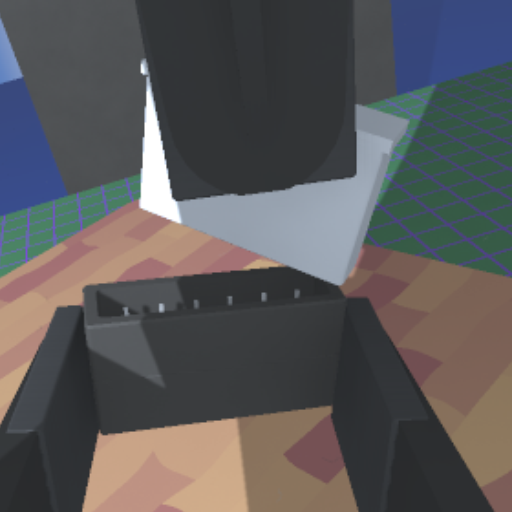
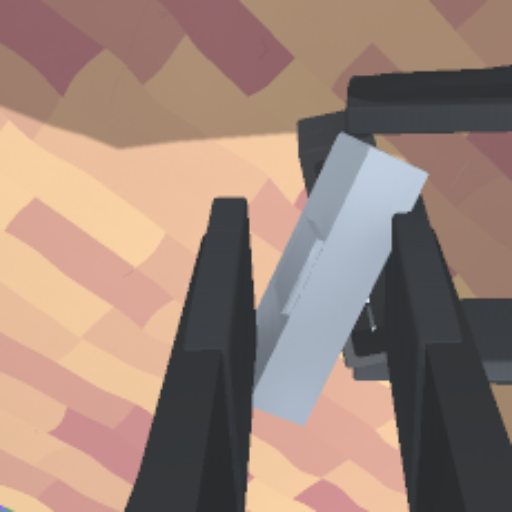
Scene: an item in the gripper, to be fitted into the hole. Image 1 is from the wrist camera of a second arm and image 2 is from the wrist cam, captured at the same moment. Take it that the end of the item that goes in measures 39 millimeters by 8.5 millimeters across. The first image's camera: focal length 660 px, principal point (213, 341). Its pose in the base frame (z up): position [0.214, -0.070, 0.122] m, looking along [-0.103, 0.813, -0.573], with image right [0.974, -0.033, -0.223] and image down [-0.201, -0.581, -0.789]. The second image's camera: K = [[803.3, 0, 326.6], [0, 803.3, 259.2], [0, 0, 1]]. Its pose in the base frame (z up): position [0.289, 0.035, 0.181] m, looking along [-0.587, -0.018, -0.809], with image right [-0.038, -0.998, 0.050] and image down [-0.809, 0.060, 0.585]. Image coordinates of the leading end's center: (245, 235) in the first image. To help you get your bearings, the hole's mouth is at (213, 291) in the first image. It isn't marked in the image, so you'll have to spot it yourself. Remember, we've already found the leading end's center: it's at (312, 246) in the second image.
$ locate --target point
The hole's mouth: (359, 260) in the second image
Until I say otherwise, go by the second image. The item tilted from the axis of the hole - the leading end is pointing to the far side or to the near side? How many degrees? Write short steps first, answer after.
If it were straight, the item would be seen about 22° from end-on
It's seen about 16° from end-on
Its tail end leans 22 - 16 = 6° to the near side, so its leading end points to the far side
So: 6° to the far side
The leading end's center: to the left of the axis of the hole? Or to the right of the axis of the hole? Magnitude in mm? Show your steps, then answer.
Leading end at (312, 246), hole at (359, 260)
Gap along the axis ≈ 6.3 mm
Pushed straight in, it lands at (311, 232)
Its miss has a component of 43.1 px left
Scale that way ≈ 5.59 px/mm
Offset = 43.1 / 5.59 = 7.7 mm
So: 7.7 mm left
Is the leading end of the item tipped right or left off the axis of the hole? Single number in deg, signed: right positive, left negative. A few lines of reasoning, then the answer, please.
Leading end at (312, 246)
20 mm back along its center line: (330, 280)
If it were straight, that would be at (317, 297)
The difference has a component of 15.3 px right
At about 6.81 px/mm, that's 15.3 / 6.81 = 2.2 mm
Its tail end leans asin(2.2 / 20) = 6° that way, so its leading end points left
So: -6
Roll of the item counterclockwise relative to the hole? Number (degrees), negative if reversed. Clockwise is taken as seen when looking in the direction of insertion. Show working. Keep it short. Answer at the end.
Across its leading end, its midline runs from (265, 345) to (362, 141)
Matched to the hole, that would run from (336, 349) to (287, 133)
So it's rolled about 38° clockwise
So: -38
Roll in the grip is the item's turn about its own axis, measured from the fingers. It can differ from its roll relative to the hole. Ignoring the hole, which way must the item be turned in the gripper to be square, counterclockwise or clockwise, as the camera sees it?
It must be turned counterclockwise in the gripper.
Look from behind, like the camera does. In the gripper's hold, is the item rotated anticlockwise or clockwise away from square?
It's rotated clockwise by 27 degrees.
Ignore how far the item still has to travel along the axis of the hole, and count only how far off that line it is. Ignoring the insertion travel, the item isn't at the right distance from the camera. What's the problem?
It's too close to the camera.
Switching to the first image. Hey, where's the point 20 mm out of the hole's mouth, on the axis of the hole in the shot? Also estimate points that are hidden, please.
(212, 180)
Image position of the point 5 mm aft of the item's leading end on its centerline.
(249, 210)
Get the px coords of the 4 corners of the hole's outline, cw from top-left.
(95, 289), (315, 268), (331, 293), (97, 318)
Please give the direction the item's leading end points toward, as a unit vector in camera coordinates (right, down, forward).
[-0.13, 0.74, 0.66]
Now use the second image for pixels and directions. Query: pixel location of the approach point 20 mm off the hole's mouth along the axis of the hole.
(370, 310)
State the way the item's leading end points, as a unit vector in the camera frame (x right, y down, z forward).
[-0.14, -0.26, 0.95]
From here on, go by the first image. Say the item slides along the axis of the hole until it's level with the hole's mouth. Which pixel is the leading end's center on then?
(244, 266)
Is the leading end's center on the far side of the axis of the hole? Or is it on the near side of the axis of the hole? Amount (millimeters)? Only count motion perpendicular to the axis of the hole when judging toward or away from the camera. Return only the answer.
8.7 mm to the far side
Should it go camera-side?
Yes.
